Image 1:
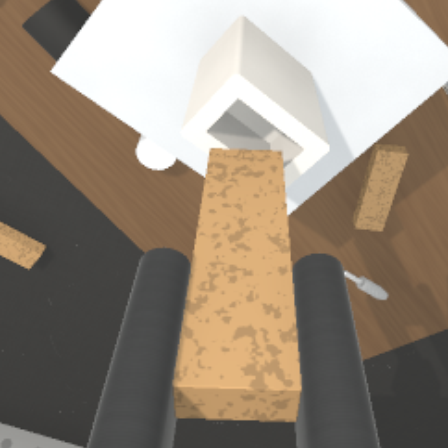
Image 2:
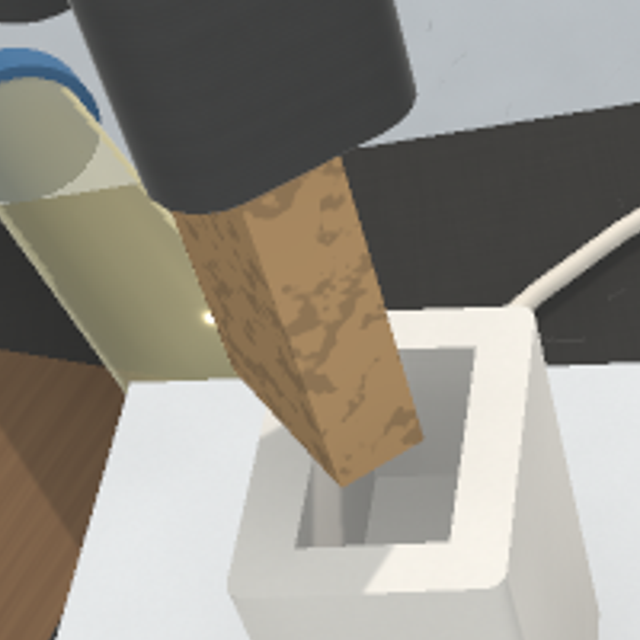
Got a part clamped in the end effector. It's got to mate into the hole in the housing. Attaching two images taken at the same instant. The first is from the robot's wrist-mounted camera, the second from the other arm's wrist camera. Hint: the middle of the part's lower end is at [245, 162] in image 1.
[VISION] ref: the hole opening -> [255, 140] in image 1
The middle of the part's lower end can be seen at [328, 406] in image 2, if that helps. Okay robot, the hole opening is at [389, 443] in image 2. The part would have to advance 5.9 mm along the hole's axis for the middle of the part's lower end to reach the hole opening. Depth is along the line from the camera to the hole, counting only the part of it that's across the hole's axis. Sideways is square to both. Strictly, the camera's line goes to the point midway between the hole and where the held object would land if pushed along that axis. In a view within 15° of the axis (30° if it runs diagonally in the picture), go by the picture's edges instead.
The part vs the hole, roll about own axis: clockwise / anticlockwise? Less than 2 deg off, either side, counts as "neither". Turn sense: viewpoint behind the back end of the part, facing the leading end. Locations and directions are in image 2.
anticlockwise

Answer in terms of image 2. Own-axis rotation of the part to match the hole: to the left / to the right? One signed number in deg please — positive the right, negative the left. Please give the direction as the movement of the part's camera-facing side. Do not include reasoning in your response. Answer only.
-39

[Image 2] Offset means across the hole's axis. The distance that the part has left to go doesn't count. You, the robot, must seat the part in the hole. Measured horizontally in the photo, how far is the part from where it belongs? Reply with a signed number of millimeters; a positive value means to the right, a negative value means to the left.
-4.4 mm

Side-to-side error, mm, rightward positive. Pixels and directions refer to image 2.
-4.4 mm

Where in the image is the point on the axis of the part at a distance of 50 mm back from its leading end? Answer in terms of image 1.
[240, 311]

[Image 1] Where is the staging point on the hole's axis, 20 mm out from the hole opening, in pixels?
[255, 182]

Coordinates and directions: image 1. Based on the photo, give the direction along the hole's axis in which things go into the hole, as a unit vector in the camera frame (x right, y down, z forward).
[0.01, -0.48, 0.88]

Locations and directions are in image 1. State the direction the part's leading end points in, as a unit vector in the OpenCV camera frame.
[0.01, -0.48, 0.88]

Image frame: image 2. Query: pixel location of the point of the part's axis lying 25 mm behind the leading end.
[259, 210]

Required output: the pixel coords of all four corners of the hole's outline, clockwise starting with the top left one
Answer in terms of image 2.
[334, 352], [476, 346], [449, 542], [294, 548]

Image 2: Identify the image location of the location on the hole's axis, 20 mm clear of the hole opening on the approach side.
[342, 297]

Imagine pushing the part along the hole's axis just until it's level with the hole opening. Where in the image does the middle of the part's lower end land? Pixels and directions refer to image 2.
[342, 446]

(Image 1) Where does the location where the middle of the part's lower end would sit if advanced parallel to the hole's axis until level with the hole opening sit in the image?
[246, 150]
